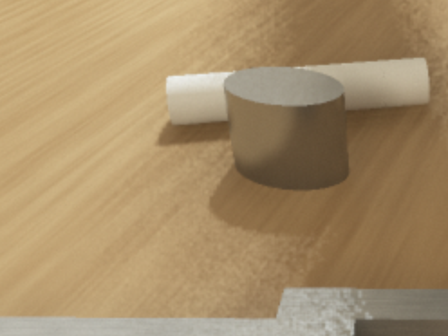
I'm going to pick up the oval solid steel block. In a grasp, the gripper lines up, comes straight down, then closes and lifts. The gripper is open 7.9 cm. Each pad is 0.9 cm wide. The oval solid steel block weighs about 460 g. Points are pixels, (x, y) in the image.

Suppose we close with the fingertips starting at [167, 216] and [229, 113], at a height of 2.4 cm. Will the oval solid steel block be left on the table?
Yes
